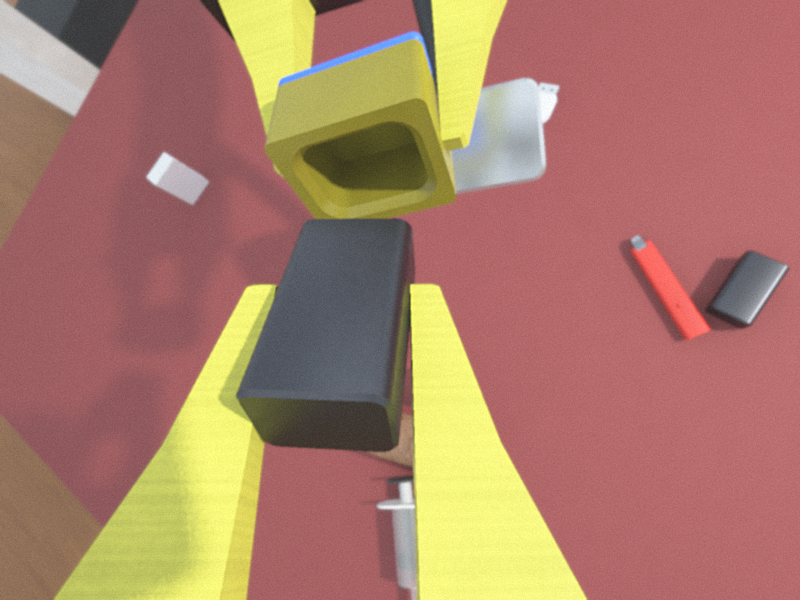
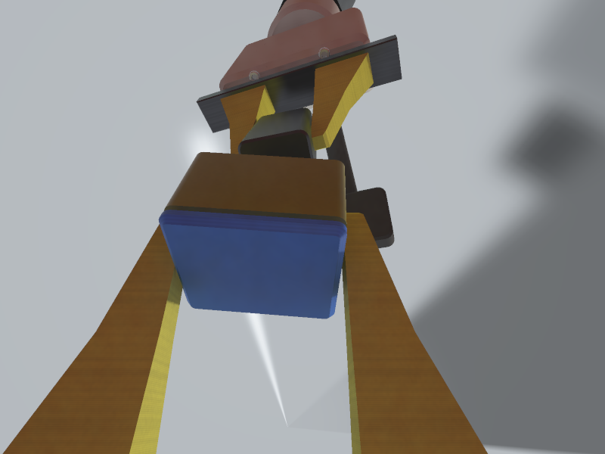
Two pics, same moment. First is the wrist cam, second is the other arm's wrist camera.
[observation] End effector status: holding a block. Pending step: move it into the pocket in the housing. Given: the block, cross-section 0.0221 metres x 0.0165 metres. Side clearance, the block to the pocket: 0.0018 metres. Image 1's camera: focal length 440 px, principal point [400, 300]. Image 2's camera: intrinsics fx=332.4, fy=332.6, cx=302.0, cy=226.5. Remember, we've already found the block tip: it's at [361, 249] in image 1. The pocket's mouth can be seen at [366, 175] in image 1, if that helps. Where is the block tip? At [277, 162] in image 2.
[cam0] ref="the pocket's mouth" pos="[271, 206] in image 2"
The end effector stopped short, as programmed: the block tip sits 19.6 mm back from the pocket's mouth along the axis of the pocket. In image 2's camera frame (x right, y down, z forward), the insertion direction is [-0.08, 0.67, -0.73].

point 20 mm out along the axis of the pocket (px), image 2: [281, 165]
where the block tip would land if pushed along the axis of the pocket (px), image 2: [267, 202]
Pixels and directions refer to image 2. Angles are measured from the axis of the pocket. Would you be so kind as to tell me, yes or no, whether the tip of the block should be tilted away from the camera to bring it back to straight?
Yes
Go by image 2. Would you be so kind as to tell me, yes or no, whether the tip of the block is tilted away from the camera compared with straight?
No
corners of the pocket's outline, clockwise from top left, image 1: [293, 157], [406, 124], [433, 192], [334, 216]
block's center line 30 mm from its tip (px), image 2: [285, 138]
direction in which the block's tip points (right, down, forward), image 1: [0.09, -0.73, 0.68]
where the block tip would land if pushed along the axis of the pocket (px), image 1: [363, 180]
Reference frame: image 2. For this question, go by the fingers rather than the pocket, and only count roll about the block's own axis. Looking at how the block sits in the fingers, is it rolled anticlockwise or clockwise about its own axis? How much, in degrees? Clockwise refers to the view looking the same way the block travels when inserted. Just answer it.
anticlockwise, 4.8°
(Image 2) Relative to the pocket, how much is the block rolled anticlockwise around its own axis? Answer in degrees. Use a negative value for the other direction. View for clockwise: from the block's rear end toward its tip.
-13.8
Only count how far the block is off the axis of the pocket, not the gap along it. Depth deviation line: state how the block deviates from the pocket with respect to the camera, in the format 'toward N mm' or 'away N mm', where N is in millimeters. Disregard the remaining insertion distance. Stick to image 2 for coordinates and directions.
toward 0.8 mm
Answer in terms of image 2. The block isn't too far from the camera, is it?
No, it isn't.
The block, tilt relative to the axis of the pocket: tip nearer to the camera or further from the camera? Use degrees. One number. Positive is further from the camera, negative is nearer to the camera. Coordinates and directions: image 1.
11.9
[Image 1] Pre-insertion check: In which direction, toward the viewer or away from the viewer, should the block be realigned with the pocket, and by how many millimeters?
Toward the viewer, 1.5 mm
